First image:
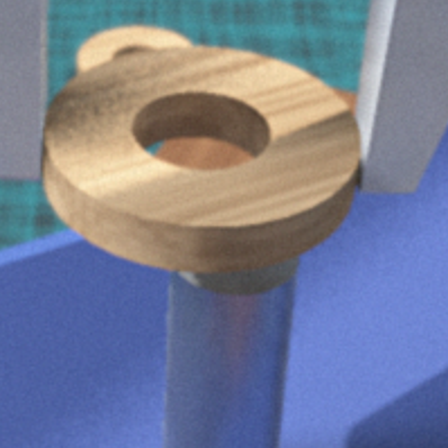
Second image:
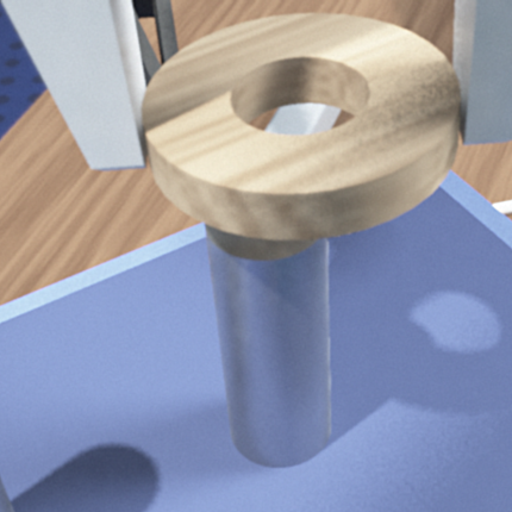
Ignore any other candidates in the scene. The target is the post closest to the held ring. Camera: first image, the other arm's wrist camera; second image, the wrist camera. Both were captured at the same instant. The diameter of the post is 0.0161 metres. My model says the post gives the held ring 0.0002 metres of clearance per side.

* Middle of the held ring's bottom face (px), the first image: (197, 176)
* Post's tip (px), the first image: (234, 255)
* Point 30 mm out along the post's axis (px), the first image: (250, 47)
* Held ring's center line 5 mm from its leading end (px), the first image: (200, 142)
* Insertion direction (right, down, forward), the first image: [0.03, 0.78, 0.62]
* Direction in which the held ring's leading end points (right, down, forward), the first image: [0.01, 0.77, 0.64]
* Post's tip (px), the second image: (265, 219)
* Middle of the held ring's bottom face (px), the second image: (302, 141)
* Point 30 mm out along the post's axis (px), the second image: (250, 10)
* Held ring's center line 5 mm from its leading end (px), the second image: (300, 107)
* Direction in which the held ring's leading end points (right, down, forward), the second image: [0.07, 0.70, 0.71]
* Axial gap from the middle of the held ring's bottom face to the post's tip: 11.9 mm
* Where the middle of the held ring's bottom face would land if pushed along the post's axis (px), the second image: (305, 217)
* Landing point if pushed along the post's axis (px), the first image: (193, 254)
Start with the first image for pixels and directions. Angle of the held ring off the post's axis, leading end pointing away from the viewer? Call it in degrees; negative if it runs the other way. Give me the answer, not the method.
0.7
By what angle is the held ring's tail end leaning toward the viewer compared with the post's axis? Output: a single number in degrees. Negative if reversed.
0.7
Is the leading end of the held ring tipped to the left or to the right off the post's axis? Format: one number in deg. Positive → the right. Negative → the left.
-1.3
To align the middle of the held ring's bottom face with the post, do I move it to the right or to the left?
Right
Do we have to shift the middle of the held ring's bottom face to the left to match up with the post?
No
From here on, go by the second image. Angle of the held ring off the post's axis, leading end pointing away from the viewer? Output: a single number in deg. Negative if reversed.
-0.8
